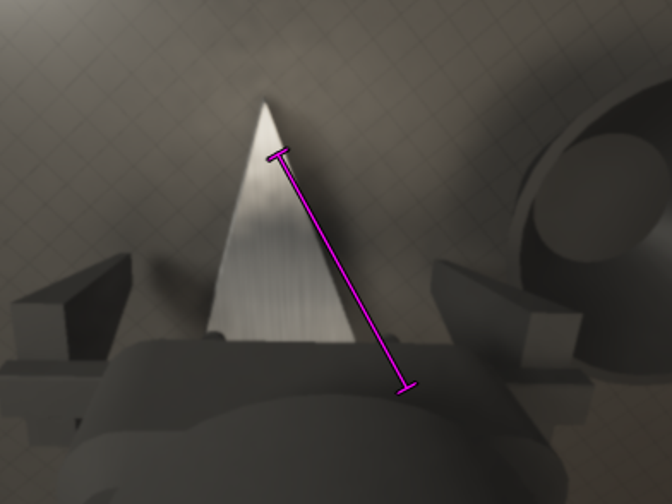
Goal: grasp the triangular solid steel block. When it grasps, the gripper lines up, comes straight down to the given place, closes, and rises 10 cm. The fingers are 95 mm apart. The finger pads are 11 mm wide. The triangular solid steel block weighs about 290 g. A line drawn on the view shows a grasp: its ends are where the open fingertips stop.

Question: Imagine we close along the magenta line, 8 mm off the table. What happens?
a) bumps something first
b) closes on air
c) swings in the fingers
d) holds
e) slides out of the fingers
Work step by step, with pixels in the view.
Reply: Open fingertips: (277, 154) and (406, 388)
Way in: a finger hits the triangular solid steel block at (283, 151).
Answer: a
